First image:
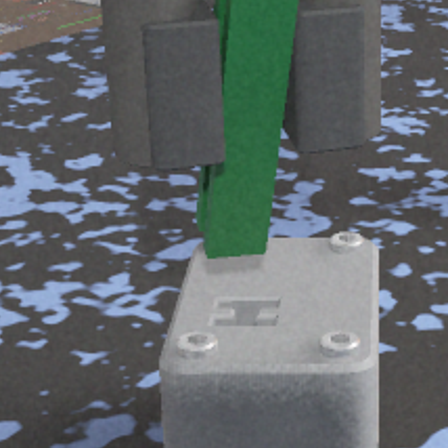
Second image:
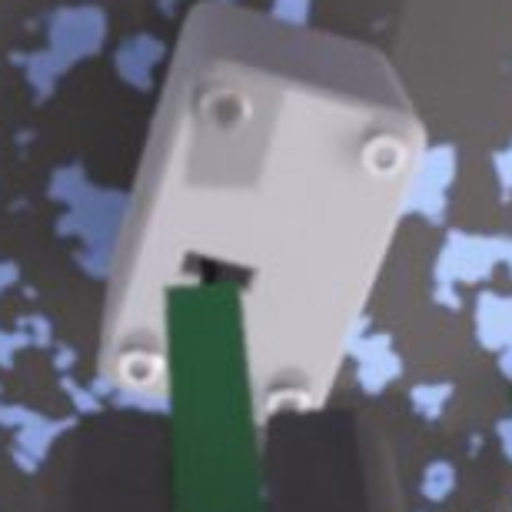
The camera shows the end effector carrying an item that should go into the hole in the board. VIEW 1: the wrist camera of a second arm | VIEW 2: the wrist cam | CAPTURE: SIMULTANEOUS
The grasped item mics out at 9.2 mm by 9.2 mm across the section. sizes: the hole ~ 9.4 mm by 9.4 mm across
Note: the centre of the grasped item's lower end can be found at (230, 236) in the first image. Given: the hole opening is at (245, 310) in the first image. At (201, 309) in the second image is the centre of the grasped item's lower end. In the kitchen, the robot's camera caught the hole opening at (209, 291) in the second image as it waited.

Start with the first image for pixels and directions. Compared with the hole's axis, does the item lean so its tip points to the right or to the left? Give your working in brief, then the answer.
Tip at (230, 236)
30 mm back along its center line: (247, 81)
If it were straight, that would be at (222, 50)
The difference has a component of 22.7 px to the right
At about 6.92 px/mm, that's 22.7 / 6.92 = 3.3 mm
Its rear end leans asin(3.3 / 30) = 6° that way, so its tip points to the left
Answer: Left

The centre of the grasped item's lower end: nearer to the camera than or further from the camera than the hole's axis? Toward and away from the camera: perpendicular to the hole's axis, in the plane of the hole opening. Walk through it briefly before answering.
The first image: tip at (230, 236), hole at (245, 310)
The second image: tip at (201, 309), hole at (209, 291)
Let g be the gap along the axis, d the offset away from the first image's camera, and s the offset to the right in the first image
s ≈ -1.8 mm
In the first image it looks 11.7 mm out along the axis: 0.9 g + 0.43 d = 11.7
In the second image it looks 2.2 mm out along the axis: 0.47 g - 0.86 d + 0.2 s = 2.2
Solving: g = 11.4 mm, d = 3.3 mm
Answer: Further

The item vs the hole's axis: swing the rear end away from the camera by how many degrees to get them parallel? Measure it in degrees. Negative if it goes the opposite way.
+20

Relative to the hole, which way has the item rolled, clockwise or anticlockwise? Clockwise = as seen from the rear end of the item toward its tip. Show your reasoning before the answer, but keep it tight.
Across its tip, its midline runs from (201, 238) to (259, 233)
Matched to the hole, that would run from (200, 232) to (260, 240)
So it's rolled about 18° anticlockwise
Answer: Anticlockwise

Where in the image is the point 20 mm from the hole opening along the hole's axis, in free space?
(240, 192)

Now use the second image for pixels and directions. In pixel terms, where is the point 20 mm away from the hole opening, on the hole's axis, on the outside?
(212, 371)

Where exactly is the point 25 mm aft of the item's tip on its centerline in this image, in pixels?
(215, 481)

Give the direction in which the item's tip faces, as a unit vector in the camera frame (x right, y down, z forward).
[-0.07, -0.61, 0.79]

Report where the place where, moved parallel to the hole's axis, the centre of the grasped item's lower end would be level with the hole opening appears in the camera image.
(200, 267)

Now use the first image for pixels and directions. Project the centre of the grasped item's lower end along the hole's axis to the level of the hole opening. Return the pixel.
(233, 302)

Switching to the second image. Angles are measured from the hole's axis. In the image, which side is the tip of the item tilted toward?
Left

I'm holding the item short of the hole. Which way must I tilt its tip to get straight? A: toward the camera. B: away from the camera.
B

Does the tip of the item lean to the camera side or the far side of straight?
It leans to the camera side, by 21°.

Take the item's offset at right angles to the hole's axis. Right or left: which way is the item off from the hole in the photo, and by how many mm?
Left, 1.1 mm
